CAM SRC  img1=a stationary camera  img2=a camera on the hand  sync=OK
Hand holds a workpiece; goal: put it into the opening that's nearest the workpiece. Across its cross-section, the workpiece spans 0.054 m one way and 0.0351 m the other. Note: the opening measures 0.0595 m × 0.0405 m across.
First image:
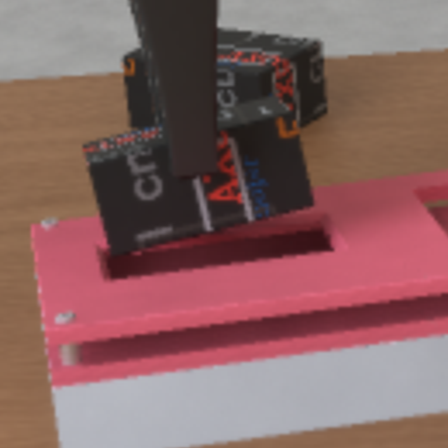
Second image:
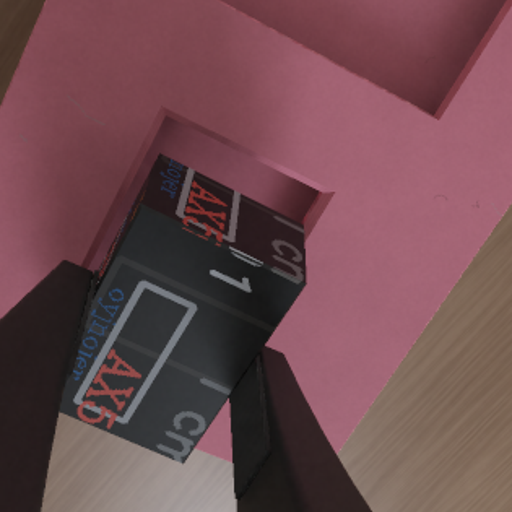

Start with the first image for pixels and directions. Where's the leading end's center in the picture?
(207, 220)
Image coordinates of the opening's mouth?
(218, 245)
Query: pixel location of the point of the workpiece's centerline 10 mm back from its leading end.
(198, 183)
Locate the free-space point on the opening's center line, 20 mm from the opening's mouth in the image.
(209, 170)
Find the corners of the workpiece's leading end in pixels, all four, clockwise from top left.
(107, 233), (297, 185), (313, 206), (113, 257)
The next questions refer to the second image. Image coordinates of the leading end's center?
(178, 281)
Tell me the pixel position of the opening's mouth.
(187, 263)
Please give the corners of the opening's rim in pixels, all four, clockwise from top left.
(165, 117), (323, 195), (207, 389), (58, 328)
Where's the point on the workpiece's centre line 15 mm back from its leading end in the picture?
(170, 319)
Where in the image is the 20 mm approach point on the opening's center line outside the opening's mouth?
(186, 305)
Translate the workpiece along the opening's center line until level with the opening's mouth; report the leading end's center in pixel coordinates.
(179, 268)
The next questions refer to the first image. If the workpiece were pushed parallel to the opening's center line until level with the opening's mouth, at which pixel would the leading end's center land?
(210, 244)
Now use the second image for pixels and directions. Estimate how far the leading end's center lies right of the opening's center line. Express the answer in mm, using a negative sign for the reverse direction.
-2
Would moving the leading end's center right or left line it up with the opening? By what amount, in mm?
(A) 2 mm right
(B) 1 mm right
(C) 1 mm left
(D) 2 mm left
A
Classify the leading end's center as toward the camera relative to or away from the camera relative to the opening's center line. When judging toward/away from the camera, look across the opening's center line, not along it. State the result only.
away
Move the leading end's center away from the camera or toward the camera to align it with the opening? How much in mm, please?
1 mm toward
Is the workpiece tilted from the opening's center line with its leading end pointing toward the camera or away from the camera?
toward
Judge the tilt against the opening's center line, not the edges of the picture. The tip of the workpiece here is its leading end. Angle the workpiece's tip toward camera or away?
away
